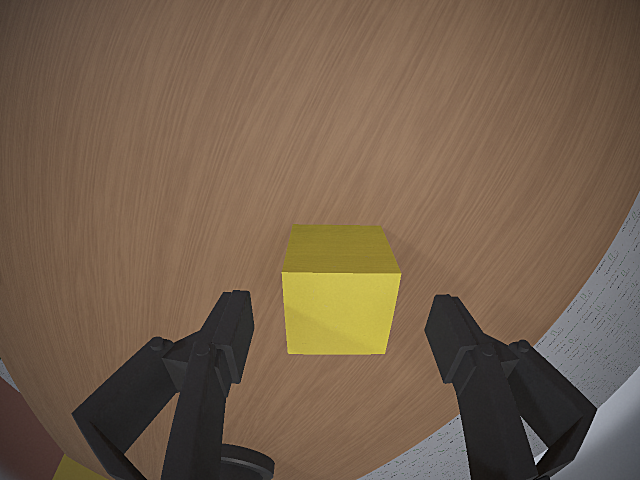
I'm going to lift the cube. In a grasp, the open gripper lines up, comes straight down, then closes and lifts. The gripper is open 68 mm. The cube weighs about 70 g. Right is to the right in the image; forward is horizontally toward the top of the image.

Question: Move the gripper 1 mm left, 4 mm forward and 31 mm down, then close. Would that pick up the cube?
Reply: Yes

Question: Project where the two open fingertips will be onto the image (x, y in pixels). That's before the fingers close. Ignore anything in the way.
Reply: [263, 259] and [410, 263]

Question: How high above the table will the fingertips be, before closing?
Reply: 15 mm
